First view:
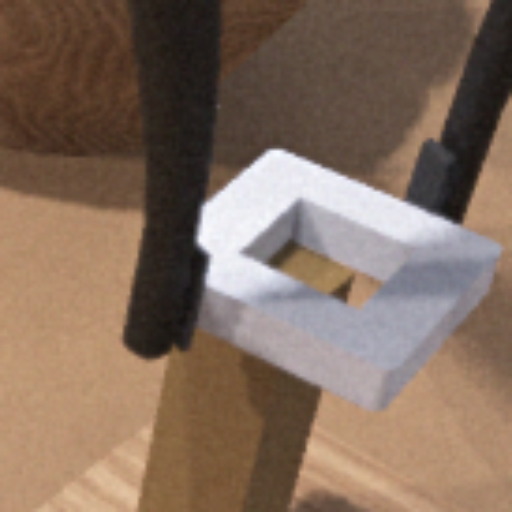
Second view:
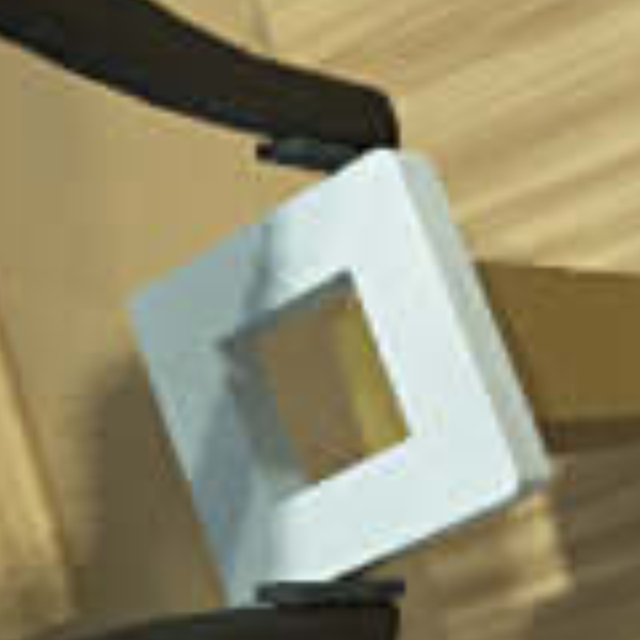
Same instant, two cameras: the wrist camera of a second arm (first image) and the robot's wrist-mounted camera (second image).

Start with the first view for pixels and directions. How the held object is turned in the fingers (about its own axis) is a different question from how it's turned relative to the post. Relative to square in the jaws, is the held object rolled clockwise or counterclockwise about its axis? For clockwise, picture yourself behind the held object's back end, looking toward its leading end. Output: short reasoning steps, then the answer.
Across its leading end, its midline runs from [203, 241] to [438, 350]
Square in the fingers, that would run from [234, 224] to [407, 370]
So it's rolled about 22° counterclockwise
=> counterclockwise

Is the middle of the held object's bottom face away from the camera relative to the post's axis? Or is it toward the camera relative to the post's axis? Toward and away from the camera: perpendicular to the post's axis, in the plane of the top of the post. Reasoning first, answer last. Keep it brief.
The first view: leading end at [316, 294], post at [271, 270]
The second view: leading end at [350, 386], post at [419, 369]
Let g be the gap along the axis, d the offset away from the first view's camera, and s the offset to the right in the first view
s ≈ 5.5 mm
In the first view it looks -1.4 mm out along the axis: 0.82 g + 0.58 d - 0.01 s = -1.4
In the second view it looks 5.7 mm out along the axis: 0.51 g - 0.58 d + 0.64 s = 5.7
Solving: g = 0.6 mm, d = -3.2 mm
=> toward

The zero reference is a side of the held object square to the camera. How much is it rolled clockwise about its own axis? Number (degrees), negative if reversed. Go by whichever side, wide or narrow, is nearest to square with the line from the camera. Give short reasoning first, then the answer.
Across its leading end, its midline runs from [203, 241] to [438, 350]
Square to the camera, that would run from [189, 262] to [449, 327]
So it's rolled about 19° clockwise
=> +19

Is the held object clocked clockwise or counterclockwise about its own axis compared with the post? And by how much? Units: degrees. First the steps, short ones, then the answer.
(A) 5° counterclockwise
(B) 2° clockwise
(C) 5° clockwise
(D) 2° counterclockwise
Across its leading end, its midline runs from [203, 241] to [438, 350]
Matched to the post, that would run from [209, 237] to [432, 355]
So it's rolled about 5° counterclockwise
=> A

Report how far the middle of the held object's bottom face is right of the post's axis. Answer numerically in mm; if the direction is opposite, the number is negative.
+5.5

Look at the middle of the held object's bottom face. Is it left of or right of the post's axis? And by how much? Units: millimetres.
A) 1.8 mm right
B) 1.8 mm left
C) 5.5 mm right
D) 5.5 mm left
C

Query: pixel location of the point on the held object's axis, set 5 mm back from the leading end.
[326, 258]

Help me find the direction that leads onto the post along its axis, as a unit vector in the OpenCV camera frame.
[-0.06, 0.79, 0.62]

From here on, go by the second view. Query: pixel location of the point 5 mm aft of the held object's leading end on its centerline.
[316, 388]

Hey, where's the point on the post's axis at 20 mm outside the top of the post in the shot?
[277, 372]

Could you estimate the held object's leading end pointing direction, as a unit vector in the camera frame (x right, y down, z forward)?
[0.47, -0.05, 0.88]

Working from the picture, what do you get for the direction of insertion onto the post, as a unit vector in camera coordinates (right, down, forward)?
[0.47, -0.05, 0.88]

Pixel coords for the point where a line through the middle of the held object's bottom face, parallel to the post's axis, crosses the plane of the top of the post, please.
[354, 386]

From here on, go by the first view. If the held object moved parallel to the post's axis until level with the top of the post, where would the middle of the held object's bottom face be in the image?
[315, 298]

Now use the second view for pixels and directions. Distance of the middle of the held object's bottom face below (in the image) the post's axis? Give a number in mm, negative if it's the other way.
+1.3

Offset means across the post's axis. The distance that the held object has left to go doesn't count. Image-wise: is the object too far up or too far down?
Too far down
